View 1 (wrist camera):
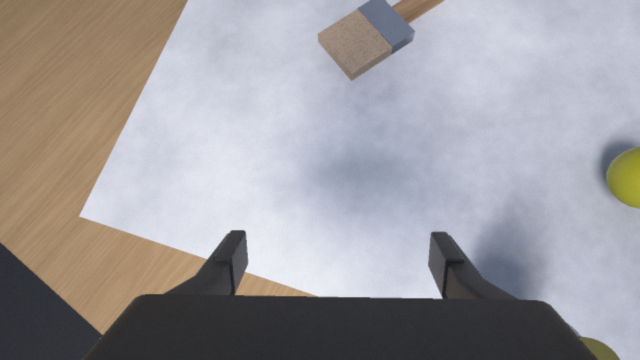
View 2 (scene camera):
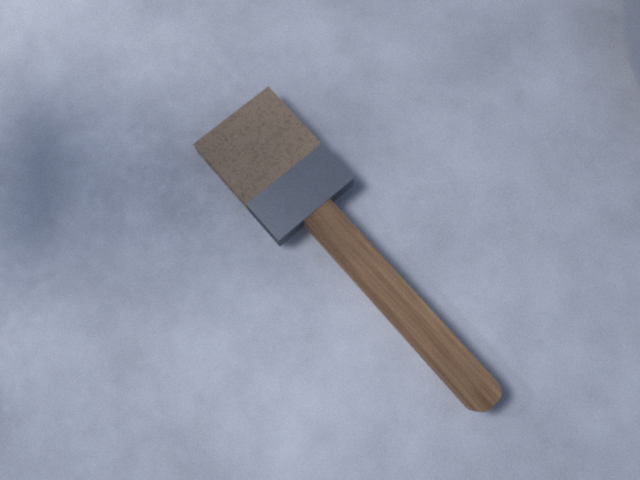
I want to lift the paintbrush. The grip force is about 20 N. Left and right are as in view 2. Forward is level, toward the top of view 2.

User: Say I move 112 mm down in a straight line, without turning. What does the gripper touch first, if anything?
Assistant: Nothing
